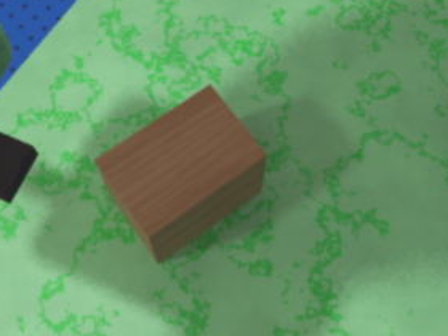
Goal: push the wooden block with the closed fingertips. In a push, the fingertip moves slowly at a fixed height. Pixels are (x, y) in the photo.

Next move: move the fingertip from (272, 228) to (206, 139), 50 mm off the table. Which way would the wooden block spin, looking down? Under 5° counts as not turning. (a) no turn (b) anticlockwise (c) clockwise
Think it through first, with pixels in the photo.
In the photo, it goes mostly up.
The center of mass is at (183, 177). Projected to the push's height, it's at (181, 165).
The push's line passes right of the center of mass.
Pushing up, right of the center of mass, turns it counterclockwise.
Answer: b
